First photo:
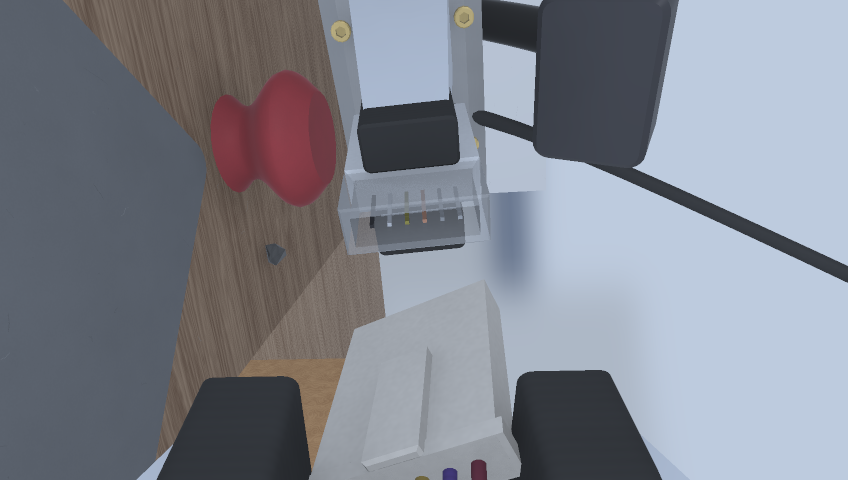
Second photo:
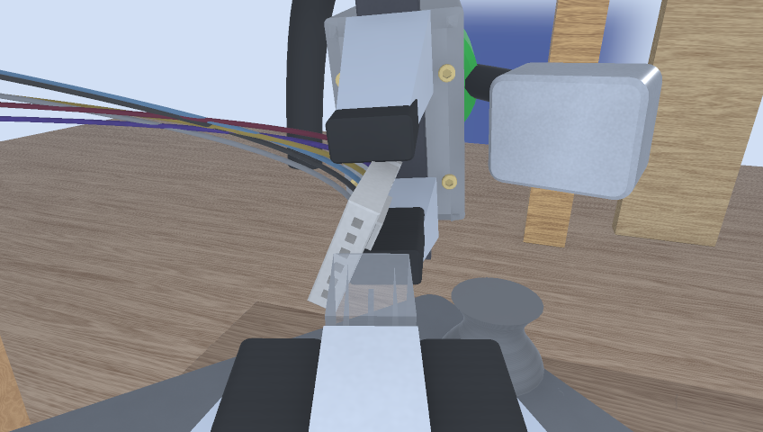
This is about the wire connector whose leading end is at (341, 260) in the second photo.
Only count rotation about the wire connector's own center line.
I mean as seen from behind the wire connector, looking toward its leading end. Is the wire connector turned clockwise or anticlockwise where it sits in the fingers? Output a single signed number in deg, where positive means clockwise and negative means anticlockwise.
-27

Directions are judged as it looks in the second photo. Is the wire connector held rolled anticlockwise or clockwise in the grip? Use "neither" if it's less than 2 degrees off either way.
Clockwise

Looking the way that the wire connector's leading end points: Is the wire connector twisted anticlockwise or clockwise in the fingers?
Anticlockwise

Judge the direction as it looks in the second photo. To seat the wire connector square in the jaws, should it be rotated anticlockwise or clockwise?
Anticlockwise
